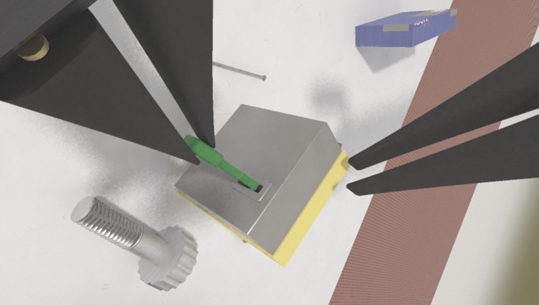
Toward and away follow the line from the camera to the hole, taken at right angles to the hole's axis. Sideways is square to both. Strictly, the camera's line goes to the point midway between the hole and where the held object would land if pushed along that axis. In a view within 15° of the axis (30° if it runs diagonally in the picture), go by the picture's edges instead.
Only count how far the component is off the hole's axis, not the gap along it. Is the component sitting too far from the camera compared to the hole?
No
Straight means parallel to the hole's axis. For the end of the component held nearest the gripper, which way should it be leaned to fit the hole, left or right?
right
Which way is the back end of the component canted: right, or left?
It's canted left.
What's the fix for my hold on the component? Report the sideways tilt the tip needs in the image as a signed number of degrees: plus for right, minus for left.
-11.0°
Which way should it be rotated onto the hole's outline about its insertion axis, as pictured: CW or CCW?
CCW
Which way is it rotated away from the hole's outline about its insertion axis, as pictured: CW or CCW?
CW
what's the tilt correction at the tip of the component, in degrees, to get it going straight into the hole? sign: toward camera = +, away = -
-12.3°
